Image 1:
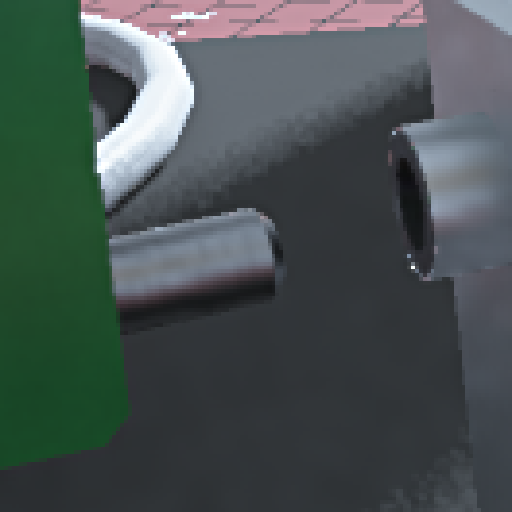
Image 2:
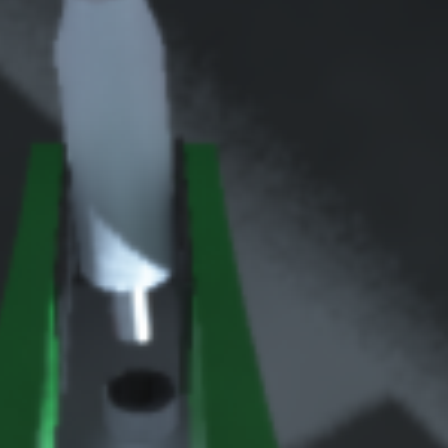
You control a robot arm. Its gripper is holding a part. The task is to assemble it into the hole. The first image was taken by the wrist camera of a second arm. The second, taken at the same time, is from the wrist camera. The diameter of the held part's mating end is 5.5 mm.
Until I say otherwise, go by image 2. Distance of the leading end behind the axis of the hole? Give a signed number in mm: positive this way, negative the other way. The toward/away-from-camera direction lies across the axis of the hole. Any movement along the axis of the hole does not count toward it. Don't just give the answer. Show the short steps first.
Image 2: leading end at (134, 333), hole at (141, 390)
Image 1: leading end at (273, 251), hole at (411, 203)
Let g be the gap along the axis, d the offset away from image 2's camera, and s the offset to the right in image 2
s ≈ -1.0 mm
In image 2 it looks 7.2 mm out along the axis: 0.77 g + 0.64 d = 7.2
In image 1 it looks 1.2 mm across the axis (down is positive): 0.95 d - 0.32 s = 1.2
Solving: g = 8.6 mm, d = 0.9 mm
Final answer: +0.9
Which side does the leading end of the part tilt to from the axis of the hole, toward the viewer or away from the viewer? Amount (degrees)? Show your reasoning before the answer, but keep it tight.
Leading end at (134, 333)
30 mm back along its center line: (116, 124)
If it were straight, that would be at (136, 124)
The difference has a component of 0.1 px toward the viewer
At about 4.23 px/mm, that's 0.1 / 4.23 = 0.0 mm
Its tail end leans asin(0.0 / 30) = 0° that way
Final answer: 0 degrees
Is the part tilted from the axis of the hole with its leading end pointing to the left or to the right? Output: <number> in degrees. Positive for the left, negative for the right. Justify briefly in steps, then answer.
Leading end at (134, 333)
30 mm back along its center line: (116, 124)
If it were straight, that would be at (136, 124)
The difference has a component of 20.2 px to the left
At about 8.74 px/mm, that's 20.2 / 8.74 = 2.3 mm
Its tail end leans asin(2.3 / 30) = 4° that way, so its leading end points to the right
Final answer: -4
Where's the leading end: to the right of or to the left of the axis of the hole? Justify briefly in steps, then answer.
Leading end at (134, 333), hole at (141, 390)
Gap along the axis ≈ 8.6 mm
Pushed straight in, it lands at (134, 386)
Its miss has a component of 7.5 px to the left
Scale that way ≈ 7.72 px/mm
Offset = 7.5 / 7.72 = 1.0 mm
Final answer: Left
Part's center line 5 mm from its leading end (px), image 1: (189, 270)
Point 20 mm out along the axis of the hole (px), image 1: (71, 269)
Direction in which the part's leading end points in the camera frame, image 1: [0.91, -0.18, 0.37]
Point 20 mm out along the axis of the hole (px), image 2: (143, 263)
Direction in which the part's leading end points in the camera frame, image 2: [0.14, 0.85, 0.50]
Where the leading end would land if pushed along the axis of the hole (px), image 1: (417, 223)
